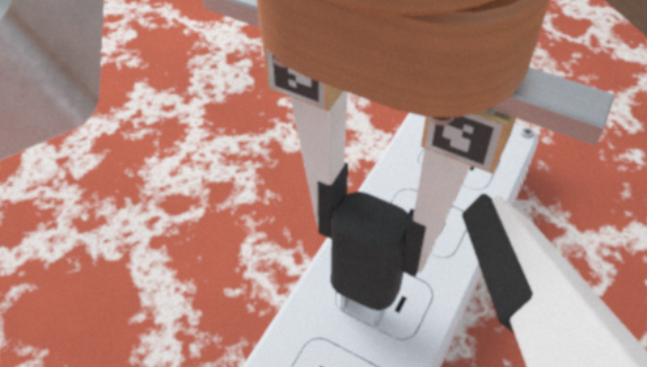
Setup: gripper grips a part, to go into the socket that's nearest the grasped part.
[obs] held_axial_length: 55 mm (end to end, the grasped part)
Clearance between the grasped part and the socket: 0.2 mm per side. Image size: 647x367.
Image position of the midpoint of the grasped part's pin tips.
(362, 310)
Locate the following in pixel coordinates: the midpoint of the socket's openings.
(384, 296)
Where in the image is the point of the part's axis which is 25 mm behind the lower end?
(366, 273)
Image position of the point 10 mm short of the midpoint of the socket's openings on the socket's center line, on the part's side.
(386, 281)
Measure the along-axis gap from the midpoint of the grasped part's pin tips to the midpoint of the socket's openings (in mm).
0.1
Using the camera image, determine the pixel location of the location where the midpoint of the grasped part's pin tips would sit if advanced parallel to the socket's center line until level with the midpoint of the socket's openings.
(362, 311)
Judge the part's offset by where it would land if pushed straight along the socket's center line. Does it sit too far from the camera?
No.
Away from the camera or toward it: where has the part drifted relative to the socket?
Toward it
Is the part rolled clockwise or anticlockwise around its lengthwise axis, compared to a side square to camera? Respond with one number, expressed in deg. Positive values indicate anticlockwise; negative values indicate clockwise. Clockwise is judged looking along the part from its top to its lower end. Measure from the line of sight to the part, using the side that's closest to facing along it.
-20
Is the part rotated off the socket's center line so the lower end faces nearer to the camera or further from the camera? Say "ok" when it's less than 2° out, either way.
ok
